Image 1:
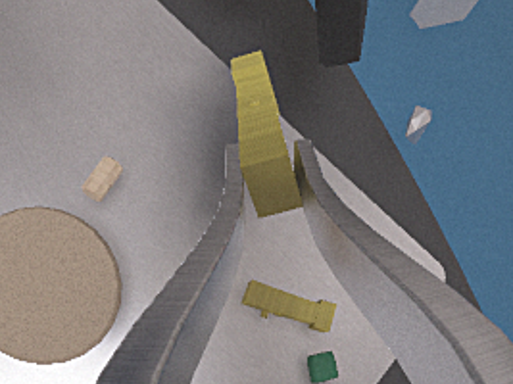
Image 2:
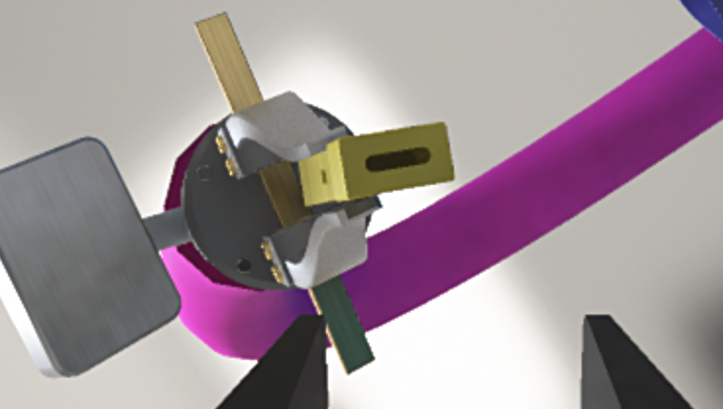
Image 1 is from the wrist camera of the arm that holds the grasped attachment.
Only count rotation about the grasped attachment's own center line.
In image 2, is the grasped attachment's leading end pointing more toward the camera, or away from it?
Toward
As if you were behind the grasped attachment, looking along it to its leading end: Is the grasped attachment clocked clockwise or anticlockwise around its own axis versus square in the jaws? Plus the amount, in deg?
14 degrees anticlockwise
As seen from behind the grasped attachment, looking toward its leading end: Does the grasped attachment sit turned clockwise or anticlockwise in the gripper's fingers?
Anticlockwise
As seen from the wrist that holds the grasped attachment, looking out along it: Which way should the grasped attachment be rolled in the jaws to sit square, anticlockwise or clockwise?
Clockwise
